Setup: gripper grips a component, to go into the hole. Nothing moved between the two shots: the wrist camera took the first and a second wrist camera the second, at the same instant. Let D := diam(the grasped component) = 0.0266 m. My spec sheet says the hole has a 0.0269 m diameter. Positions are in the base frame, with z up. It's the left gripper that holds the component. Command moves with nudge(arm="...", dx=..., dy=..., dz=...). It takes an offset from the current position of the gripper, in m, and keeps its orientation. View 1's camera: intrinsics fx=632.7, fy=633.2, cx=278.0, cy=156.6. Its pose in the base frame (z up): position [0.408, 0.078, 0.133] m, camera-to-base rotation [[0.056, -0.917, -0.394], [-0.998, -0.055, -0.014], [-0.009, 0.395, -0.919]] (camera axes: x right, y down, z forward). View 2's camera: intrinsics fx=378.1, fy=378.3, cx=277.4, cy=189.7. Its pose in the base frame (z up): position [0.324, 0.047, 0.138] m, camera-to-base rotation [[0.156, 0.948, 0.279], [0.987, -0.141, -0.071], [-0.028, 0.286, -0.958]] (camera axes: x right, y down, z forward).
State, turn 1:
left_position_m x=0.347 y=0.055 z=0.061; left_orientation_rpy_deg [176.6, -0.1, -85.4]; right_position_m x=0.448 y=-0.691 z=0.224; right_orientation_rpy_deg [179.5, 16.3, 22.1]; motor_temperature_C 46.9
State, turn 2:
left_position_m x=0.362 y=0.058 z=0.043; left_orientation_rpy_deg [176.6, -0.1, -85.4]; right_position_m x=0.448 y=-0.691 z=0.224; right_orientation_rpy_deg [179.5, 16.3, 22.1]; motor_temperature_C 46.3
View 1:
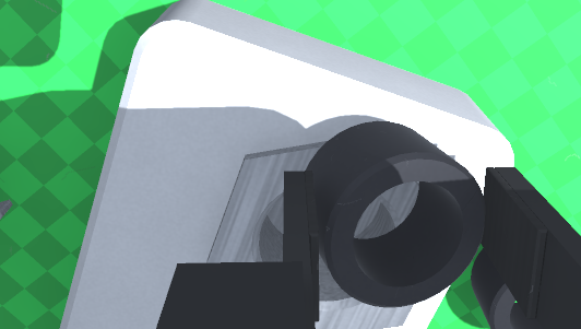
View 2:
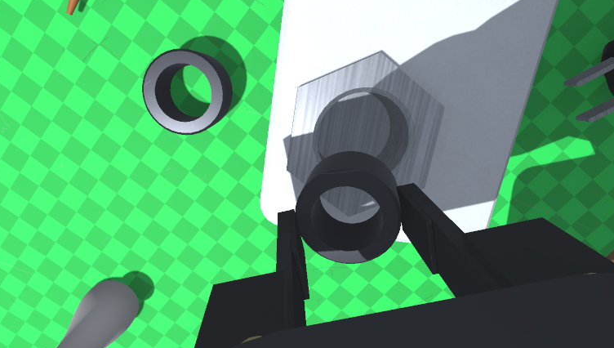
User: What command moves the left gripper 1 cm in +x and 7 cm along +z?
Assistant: nudge(arm="left", dx=0.010, dy=0.000, dz=0.070)
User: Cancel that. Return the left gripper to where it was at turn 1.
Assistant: nudge(arm="left", dx=-0.015, dy=-0.003, dz=0.018)
